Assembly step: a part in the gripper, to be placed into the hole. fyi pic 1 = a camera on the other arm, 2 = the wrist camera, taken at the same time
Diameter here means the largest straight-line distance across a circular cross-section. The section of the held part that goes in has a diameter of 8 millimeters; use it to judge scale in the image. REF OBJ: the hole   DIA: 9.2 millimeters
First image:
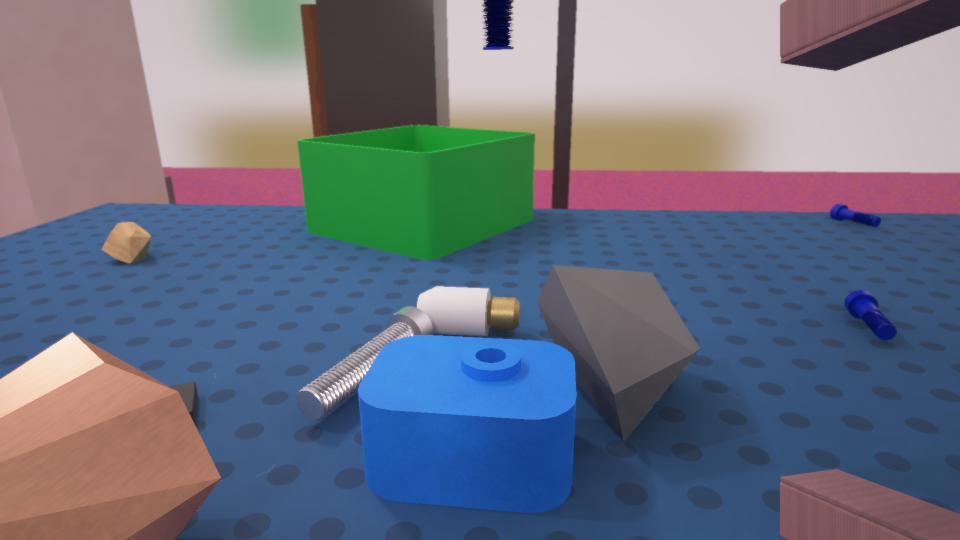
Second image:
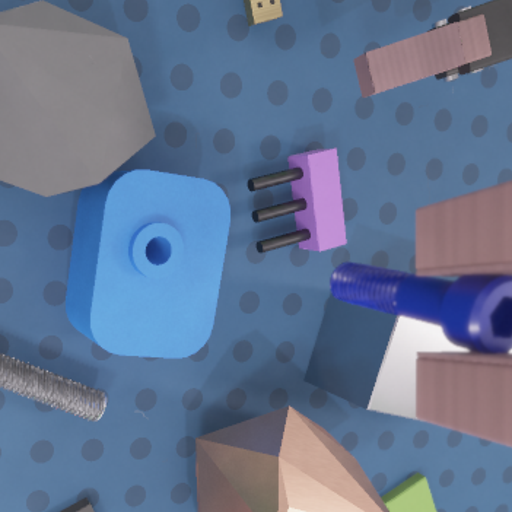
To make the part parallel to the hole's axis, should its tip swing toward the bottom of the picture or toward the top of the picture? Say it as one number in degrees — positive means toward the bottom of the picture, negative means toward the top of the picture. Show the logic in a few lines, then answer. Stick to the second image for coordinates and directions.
Tip at (345, 281)
30 mm back along its center line: (478, 311)
If it were straight, that would be at (477, 308)
The difference has a component of 2.9 px toward the bottom of the picture
At about 6.56 px/mm, that's 2.9 / 6.56 = 0.4 mm
Its rear end leans asin(0.4 / 30) = 1° that way, so its tip points toward the top of the picture
Final answer: 1

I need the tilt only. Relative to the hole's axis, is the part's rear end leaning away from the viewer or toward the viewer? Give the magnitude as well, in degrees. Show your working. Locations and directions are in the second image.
If it were straight, the part would be seen about 40° from end-on
It's seen about 41° from end-on
Its rear end leans 41 - 40 = 1° away from the viewer, so its tip points toward the viewer
Final answer: Away, 1°

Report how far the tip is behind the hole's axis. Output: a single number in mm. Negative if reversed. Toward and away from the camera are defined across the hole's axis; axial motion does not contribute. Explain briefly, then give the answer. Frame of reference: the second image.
The second image: tip at (345, 281), hole at (158, 250)
The first image: tip at (498, 49), hole at (490, 355)
Let g be the gap along the axis, d the offset away from the second image's camera, and s the offset downward in the second image
s ≈ -2.4 mm
In the second image it looks 37.2 mm out along the axis: 0.42 g + 0.91 d + 0.01 s = 37.2
In the first image it looks 73.5 mm out along the axis: 0.88 g - 0.46 d + 0.09 s = 73.5
Solving: g = 84.7 mm, d = 1.8 mm
Final answer: 1.8
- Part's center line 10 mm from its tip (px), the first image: (497, 4)
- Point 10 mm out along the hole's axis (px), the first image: (490, 324)
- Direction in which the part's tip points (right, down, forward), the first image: [0.03, 0.94, 0.34]
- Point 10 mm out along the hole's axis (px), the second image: (171, 253)
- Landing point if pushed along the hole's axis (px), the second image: (166, 244)
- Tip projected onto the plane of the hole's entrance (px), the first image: (497, 359)
